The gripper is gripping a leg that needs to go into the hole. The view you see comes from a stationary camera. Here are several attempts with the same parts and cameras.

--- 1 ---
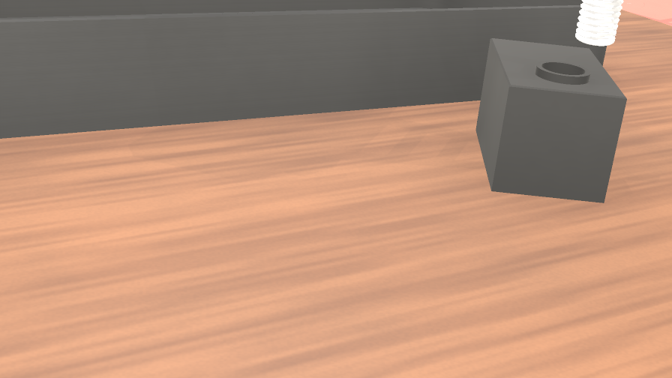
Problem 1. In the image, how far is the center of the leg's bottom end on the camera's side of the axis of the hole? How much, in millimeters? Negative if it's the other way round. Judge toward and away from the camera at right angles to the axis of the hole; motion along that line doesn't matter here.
-7.5

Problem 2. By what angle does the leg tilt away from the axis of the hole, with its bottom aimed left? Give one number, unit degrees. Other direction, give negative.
0

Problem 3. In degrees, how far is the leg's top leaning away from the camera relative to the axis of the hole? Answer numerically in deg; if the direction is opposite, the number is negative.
-7
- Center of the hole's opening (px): (563, 68)
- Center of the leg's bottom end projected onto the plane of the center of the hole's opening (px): (589, 65)
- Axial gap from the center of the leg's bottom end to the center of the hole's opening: 6.6 mm

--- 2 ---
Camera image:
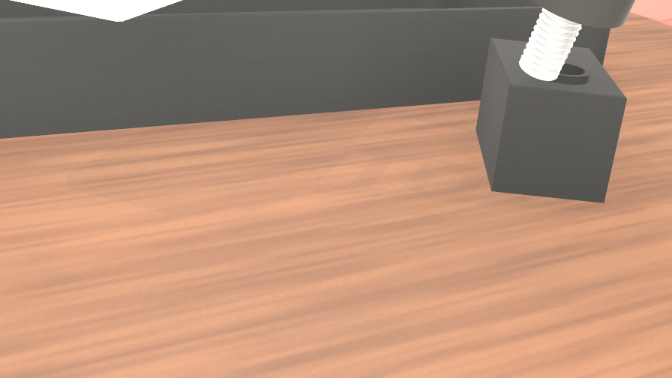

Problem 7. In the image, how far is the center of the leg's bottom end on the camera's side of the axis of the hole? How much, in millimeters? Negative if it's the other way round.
10.9

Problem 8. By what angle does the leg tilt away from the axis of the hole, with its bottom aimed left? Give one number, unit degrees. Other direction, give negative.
13

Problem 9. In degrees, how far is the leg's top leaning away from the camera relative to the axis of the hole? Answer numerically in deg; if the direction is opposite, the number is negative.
-11
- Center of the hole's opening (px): (563, 68)
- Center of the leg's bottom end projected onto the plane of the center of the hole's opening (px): (536, 76)
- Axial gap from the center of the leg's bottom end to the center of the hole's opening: 1.5 mm

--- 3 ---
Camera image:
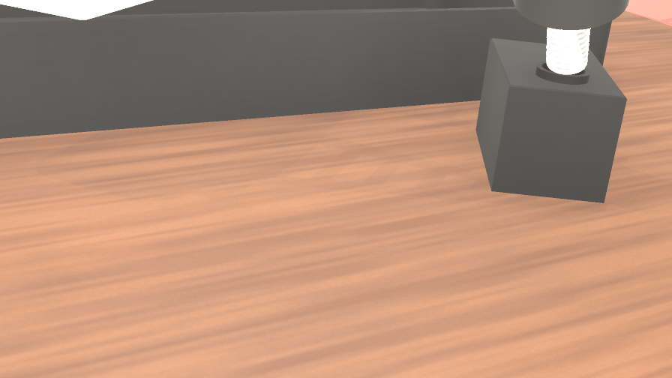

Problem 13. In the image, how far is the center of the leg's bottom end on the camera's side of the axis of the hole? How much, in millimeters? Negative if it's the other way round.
2.3

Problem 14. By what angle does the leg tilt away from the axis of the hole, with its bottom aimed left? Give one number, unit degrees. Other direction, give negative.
-6

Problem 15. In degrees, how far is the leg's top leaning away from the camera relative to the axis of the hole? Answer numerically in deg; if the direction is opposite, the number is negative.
-24
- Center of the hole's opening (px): (563, 68)
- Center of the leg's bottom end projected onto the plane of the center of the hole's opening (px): (564, 71)
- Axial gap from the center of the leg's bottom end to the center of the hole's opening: 2.1 mm

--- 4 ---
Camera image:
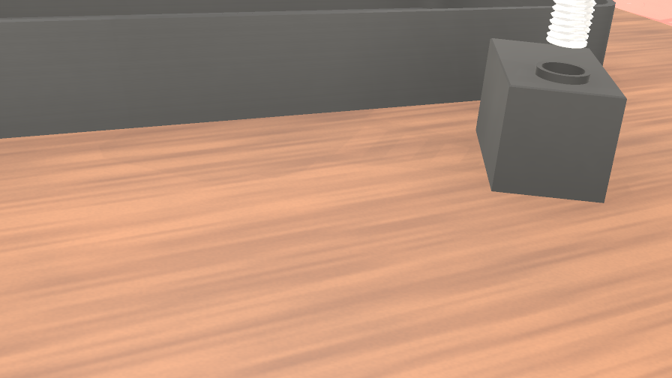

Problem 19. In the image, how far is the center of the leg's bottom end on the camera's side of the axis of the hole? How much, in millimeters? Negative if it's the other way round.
2.1

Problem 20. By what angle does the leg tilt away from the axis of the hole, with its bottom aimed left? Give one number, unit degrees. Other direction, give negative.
1
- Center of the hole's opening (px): (563, 68)
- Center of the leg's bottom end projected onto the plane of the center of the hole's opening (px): (560, 70)
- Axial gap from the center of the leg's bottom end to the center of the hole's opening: 6.8 mm

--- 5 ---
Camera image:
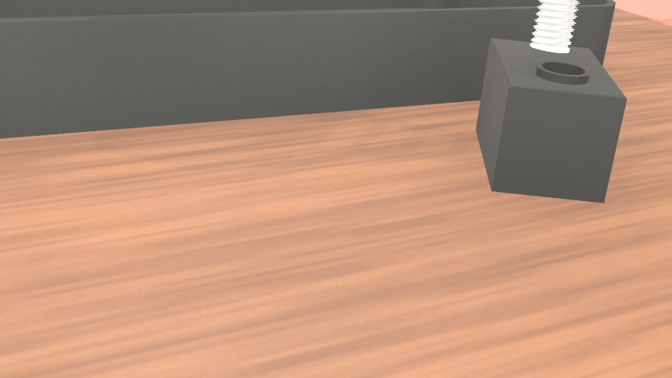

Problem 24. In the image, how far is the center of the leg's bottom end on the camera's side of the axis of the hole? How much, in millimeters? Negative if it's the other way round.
-0.3

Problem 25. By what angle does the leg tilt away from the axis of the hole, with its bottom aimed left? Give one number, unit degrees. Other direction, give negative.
1

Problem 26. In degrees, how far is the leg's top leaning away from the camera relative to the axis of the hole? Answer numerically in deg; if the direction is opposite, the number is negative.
7
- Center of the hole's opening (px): (563, 68)
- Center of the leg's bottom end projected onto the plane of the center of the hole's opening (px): (546, 65)
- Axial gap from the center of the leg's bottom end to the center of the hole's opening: 4.1 mm

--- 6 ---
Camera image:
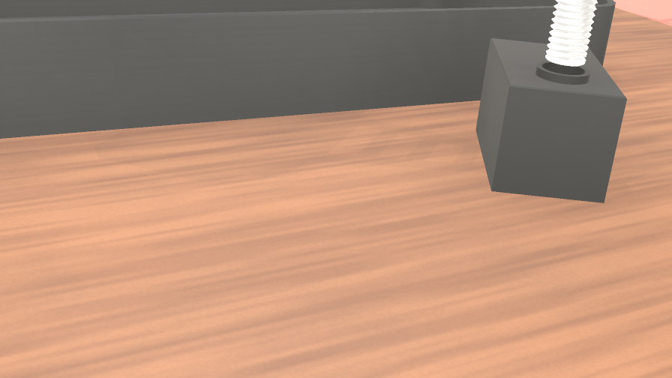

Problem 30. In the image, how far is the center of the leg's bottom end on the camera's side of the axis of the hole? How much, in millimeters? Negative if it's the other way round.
0.0

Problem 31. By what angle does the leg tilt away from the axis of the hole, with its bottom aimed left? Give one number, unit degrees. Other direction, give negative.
0

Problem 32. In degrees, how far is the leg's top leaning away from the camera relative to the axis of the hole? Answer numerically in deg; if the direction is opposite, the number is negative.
0
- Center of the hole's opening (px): (563, 68)
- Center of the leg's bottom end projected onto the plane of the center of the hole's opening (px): (563, 68)
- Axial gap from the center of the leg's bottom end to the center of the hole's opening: 1.9 mm

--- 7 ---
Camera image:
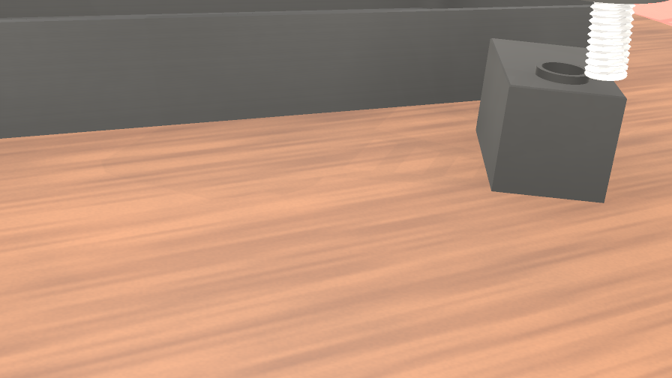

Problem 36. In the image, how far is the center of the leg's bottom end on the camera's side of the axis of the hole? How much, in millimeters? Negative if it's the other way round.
8.0

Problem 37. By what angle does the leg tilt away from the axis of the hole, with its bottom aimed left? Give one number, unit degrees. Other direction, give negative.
-5

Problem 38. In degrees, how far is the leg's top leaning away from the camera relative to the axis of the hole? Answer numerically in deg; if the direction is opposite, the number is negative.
0
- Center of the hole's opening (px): (563, 68)
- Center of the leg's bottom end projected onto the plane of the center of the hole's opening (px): (603, 83)
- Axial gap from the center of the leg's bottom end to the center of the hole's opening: 2.0 mm

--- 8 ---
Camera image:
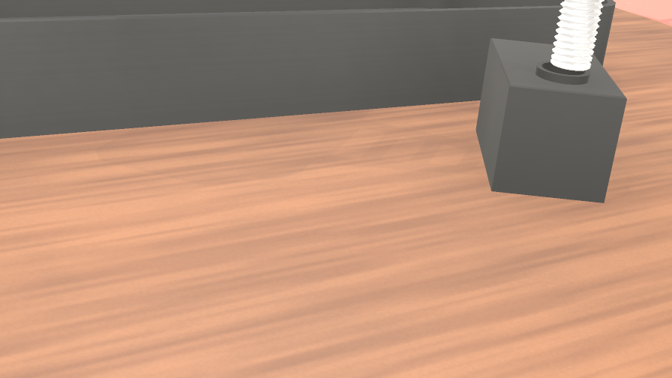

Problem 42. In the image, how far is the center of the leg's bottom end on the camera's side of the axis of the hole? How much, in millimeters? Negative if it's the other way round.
0.9

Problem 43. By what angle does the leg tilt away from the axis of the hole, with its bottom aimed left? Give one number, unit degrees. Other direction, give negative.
0

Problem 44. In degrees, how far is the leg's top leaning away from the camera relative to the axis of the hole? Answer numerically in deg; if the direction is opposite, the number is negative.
0
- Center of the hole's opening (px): (563, 68)
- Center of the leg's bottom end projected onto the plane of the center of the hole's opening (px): (569, 70)
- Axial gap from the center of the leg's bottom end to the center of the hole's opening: 1.3 mm
